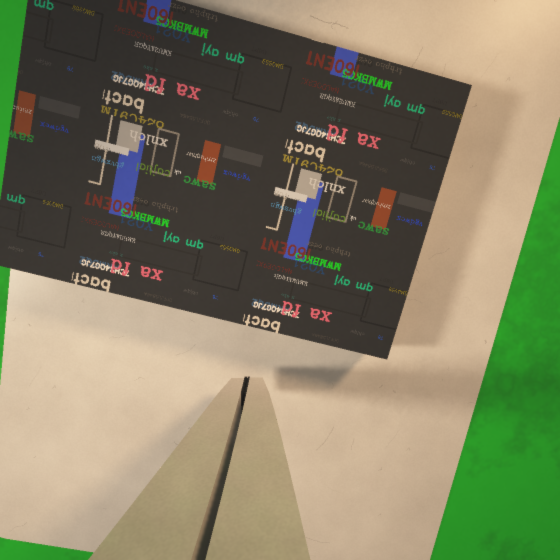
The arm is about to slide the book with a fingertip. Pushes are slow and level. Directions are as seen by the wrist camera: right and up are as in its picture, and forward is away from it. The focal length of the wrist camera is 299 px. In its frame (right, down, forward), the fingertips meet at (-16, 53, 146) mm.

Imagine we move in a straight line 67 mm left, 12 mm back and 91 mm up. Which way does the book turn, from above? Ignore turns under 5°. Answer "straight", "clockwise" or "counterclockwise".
clockwise

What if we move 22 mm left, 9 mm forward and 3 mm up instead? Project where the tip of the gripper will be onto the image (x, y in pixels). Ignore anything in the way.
(207, 376)

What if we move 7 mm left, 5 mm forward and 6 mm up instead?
(234, 372)

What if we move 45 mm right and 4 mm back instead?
(341, 391)

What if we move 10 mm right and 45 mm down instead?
(268, 481)

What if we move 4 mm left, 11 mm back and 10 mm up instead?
(235, 375)
